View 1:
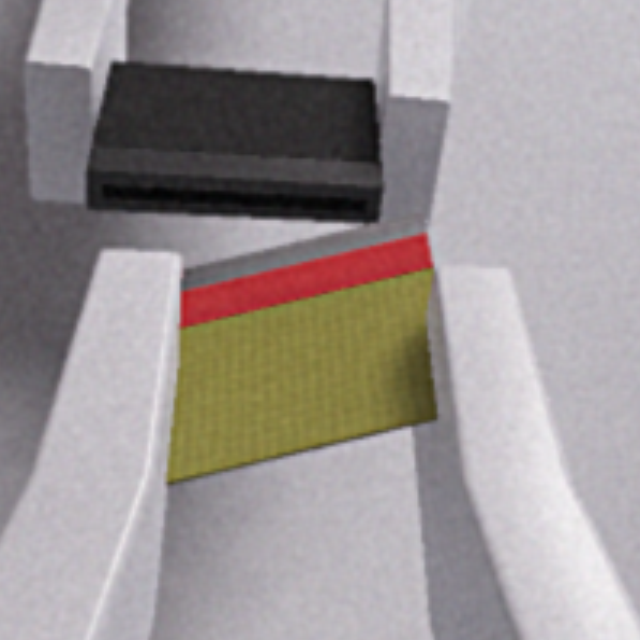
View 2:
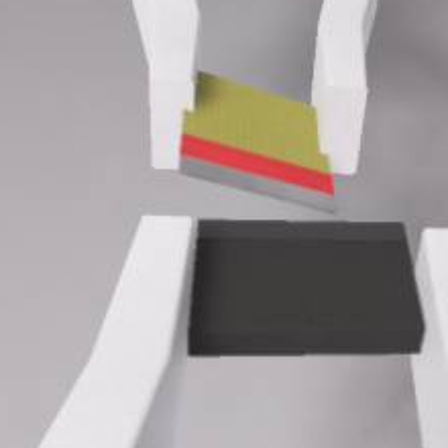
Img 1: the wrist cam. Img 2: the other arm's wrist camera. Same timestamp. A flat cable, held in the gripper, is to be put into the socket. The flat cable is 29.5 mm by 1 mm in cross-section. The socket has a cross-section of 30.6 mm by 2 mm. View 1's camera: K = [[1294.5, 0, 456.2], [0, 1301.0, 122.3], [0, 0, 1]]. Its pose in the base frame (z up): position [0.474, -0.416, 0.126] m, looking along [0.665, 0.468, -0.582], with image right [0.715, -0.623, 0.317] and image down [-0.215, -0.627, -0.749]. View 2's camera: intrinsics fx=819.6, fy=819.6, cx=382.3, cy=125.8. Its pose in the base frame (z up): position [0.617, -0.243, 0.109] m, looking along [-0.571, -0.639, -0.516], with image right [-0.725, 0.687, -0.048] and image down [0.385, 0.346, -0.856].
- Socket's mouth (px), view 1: [236, 200]
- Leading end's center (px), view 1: [296, 245]
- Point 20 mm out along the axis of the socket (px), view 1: [228, 319]
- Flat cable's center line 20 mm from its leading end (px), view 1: [302, 367]
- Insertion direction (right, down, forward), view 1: [-0.10, -0.58, 0.81]
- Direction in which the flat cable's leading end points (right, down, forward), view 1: [-0.13, -0.53, 0.84]
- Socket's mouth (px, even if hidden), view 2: [301, 232]
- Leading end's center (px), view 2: [260, 192]
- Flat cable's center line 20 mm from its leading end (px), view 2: [257, 123]
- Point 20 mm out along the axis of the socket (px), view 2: [297, 161]
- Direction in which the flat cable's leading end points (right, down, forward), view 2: [0.14, 0.62, -0.77]
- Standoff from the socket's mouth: 8.9 mm
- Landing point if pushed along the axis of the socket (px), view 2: [260, 226]
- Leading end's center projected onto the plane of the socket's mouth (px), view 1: [297, 195]
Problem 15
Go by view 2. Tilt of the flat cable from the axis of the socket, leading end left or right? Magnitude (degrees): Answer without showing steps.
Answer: Right, 1.3°
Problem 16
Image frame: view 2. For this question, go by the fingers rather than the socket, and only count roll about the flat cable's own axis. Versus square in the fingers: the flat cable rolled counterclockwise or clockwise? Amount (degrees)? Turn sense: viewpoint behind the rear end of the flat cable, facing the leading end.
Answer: Counterclockwise, 19.2°
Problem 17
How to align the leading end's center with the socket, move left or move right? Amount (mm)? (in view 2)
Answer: Right, 6.9 mm
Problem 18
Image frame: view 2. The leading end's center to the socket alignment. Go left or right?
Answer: Right
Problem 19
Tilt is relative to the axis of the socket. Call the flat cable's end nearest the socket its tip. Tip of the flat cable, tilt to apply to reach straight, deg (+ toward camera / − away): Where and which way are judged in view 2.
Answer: 3.7°
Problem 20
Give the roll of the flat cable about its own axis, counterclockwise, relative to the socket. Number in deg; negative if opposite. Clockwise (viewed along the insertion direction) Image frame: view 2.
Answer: 19.2
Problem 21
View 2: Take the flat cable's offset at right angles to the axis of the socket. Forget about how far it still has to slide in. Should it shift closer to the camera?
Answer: No
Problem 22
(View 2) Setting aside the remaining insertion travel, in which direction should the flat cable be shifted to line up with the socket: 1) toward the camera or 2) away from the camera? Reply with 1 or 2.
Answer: 2
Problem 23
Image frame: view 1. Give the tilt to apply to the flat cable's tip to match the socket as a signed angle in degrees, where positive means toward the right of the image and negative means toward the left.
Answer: +1.7°
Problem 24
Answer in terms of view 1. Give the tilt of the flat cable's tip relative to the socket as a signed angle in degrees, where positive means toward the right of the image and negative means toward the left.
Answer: -1.7°
